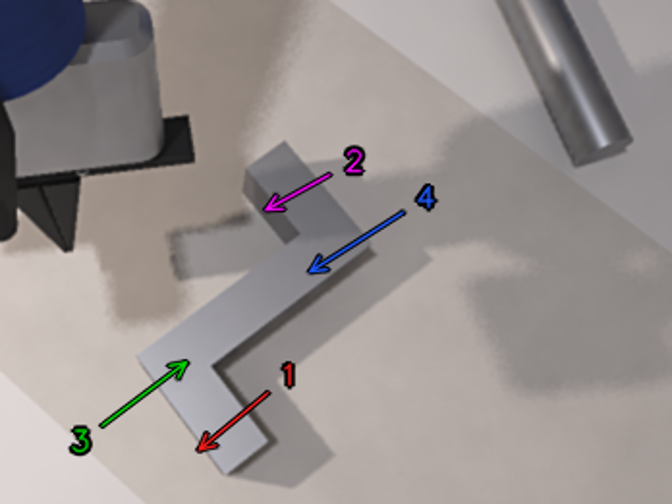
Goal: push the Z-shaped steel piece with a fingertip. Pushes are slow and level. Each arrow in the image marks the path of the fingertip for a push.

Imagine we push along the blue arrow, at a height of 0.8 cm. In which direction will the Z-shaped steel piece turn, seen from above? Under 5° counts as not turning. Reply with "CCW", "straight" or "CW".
straight
